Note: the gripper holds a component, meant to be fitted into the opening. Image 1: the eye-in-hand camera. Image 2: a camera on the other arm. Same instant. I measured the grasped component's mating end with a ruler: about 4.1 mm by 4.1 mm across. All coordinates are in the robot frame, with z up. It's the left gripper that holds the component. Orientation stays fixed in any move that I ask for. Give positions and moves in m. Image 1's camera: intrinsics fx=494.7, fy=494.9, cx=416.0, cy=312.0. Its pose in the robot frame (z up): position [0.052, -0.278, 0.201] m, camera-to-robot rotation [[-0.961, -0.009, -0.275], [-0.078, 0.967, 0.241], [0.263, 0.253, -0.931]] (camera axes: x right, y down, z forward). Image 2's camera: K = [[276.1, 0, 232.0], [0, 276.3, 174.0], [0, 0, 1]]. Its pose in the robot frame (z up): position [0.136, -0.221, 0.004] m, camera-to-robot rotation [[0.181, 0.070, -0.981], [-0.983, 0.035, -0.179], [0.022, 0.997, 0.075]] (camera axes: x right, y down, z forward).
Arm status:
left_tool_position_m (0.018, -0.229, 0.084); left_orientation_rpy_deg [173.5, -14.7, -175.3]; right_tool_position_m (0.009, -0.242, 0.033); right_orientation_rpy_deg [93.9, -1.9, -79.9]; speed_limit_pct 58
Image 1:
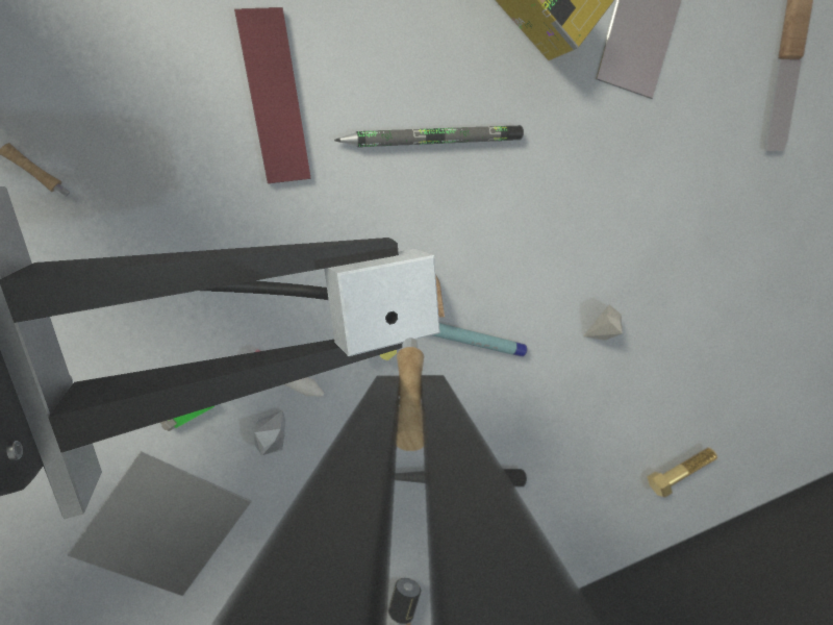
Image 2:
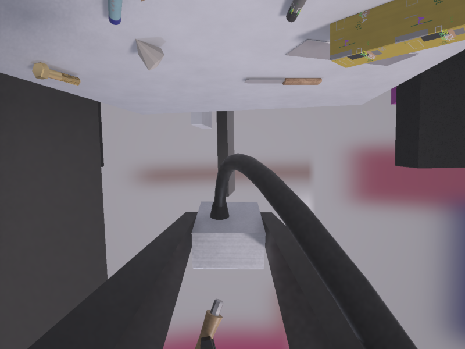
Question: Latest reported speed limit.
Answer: 58%
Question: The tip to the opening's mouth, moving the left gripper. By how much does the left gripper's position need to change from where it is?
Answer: (0.000, -0.001, -0.024)
